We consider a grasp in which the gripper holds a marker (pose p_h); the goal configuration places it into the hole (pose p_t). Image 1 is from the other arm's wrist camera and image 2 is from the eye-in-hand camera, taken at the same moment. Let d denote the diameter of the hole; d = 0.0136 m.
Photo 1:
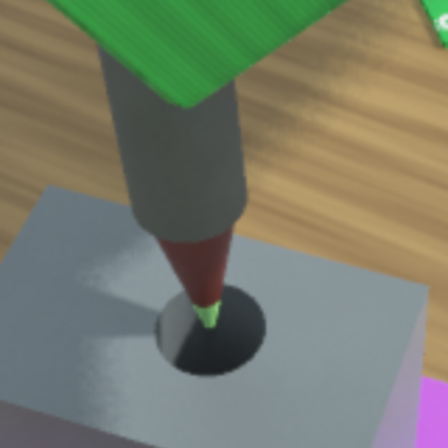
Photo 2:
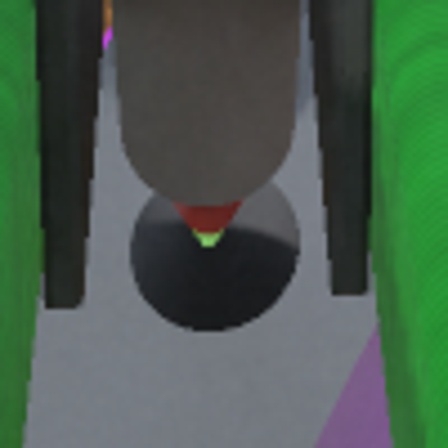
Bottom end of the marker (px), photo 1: (209, 323)
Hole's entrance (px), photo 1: (210, 328)
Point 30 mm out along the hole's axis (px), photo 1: (184, 171)
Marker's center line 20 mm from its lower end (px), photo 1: (191, 212)
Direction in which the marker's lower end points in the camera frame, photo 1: [0.00, 0.65, 0.76]
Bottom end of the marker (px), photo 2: (208, 238)
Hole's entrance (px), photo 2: (215, 245)
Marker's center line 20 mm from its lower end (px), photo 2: (208, 133)
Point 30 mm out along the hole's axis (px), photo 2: (180, 84)
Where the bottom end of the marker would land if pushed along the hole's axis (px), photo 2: (210, 246)
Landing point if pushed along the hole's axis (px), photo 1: (211, 331)

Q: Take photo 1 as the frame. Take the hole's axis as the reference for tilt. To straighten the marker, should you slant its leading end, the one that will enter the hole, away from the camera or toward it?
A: away

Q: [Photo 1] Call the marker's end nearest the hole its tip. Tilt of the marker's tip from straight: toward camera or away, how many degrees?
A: Toward, 5°

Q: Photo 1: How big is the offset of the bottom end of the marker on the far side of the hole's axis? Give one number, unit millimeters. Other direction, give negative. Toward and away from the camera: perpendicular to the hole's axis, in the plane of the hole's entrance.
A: -0.4

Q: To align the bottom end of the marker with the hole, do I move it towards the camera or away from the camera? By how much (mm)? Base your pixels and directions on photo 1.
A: 0.4 mm away

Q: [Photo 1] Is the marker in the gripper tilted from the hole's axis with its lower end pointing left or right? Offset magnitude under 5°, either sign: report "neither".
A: neither
